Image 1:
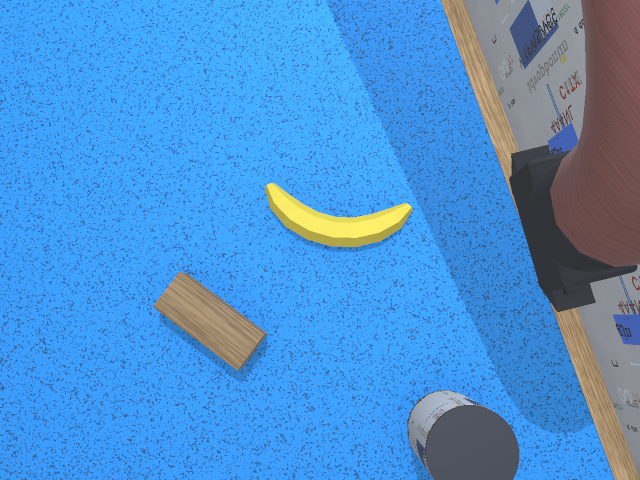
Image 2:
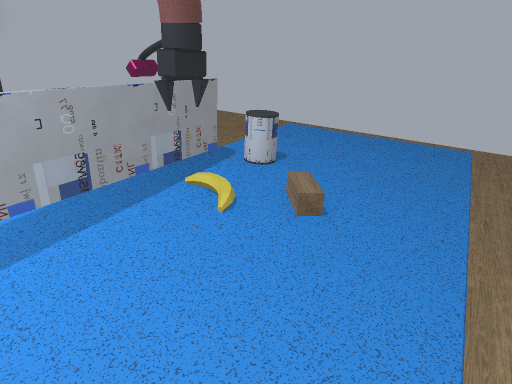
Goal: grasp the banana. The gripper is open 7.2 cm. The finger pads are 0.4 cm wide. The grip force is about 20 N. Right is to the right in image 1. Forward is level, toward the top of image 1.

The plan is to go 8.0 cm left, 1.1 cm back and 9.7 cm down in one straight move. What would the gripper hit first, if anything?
Nothing
